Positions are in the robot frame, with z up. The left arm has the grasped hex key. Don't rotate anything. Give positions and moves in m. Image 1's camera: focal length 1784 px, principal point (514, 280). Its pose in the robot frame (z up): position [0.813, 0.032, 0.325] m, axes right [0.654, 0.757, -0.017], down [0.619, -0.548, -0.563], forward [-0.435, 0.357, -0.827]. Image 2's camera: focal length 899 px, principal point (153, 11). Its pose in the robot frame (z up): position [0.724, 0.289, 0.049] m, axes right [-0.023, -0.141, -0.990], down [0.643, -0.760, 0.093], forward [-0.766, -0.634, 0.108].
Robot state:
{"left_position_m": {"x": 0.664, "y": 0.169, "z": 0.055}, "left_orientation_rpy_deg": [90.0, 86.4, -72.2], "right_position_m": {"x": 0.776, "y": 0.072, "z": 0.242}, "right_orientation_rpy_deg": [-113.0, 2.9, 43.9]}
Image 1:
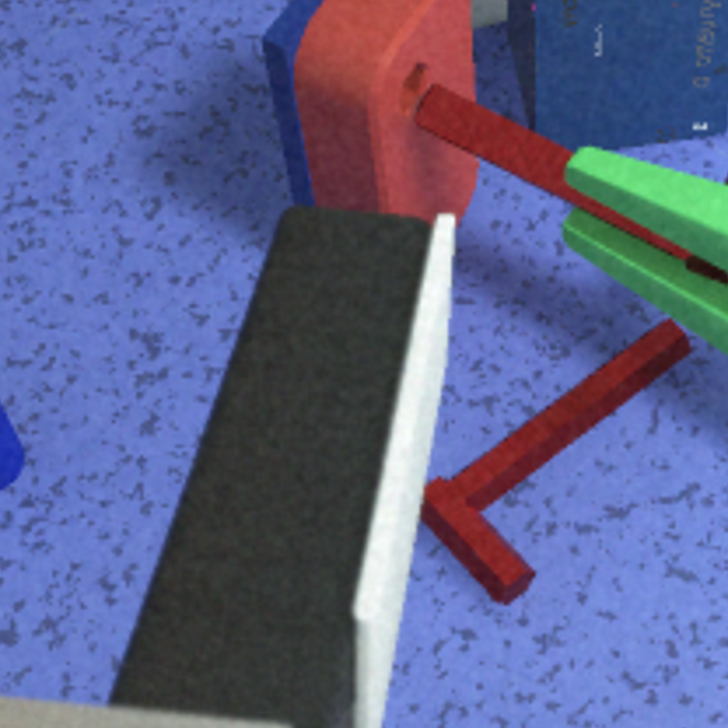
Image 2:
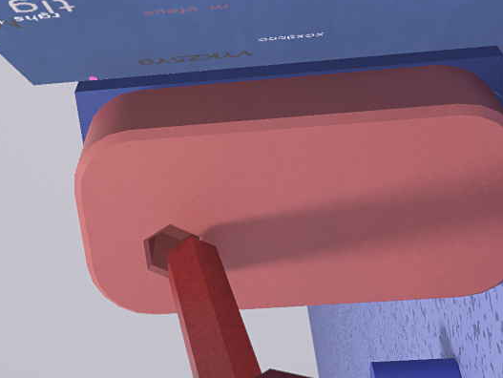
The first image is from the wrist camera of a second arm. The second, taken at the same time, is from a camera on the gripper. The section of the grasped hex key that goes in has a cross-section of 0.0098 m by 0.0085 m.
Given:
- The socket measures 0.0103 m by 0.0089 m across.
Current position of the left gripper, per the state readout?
{"x": 0.664, "y": 0.169, "z": 0.055}

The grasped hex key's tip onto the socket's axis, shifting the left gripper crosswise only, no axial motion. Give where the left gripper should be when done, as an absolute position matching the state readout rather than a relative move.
{"x": 0.664, "y": 0.169, "z": 0.058}

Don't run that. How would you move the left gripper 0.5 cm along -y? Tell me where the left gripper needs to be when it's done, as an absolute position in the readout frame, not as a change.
{"x": 0.664, "y": 0.164, "z": 0.055}
